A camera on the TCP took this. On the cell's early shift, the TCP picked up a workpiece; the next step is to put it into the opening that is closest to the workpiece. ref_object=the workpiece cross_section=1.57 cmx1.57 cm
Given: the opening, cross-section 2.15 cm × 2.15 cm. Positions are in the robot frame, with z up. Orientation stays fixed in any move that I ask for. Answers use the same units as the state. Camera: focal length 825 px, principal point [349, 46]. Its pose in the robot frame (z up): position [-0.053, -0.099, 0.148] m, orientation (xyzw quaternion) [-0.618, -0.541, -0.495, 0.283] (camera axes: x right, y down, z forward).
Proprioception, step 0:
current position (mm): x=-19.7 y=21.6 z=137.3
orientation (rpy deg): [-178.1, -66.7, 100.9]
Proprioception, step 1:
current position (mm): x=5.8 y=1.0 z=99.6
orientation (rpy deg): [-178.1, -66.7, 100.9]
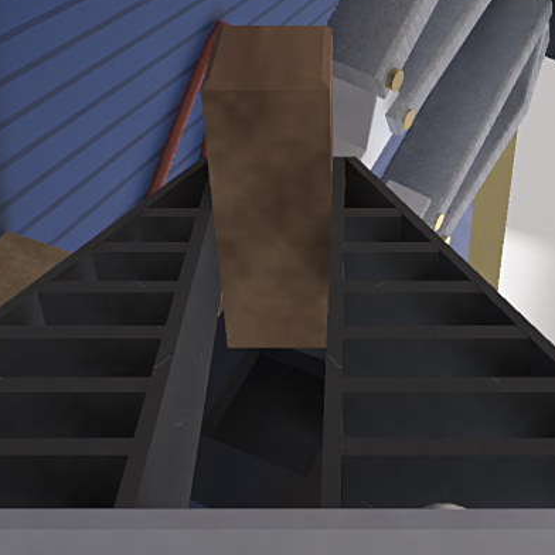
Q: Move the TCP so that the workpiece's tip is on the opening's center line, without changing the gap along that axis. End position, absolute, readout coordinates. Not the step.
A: x=5.4 y=2.3 z=94.9
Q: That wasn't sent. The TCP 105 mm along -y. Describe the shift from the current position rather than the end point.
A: x=0.0 y=-105.0 z=0.0
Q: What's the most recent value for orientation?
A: [-178.1, -66.7, 100.9]
